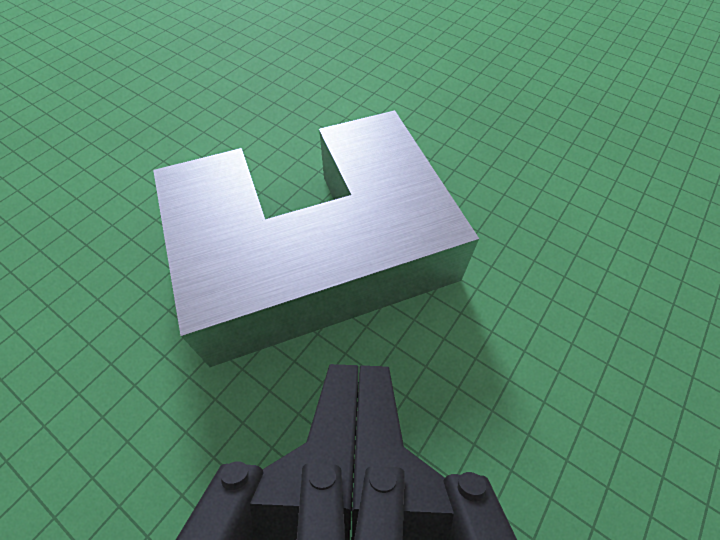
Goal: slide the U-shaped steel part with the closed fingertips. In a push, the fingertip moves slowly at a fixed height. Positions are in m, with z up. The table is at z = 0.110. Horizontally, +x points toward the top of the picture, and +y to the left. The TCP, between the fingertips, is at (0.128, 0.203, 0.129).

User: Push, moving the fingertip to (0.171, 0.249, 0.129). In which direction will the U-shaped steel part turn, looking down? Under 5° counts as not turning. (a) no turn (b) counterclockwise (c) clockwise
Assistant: c

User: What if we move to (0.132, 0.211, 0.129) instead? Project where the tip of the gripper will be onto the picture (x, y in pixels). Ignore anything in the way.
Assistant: (327, 365)
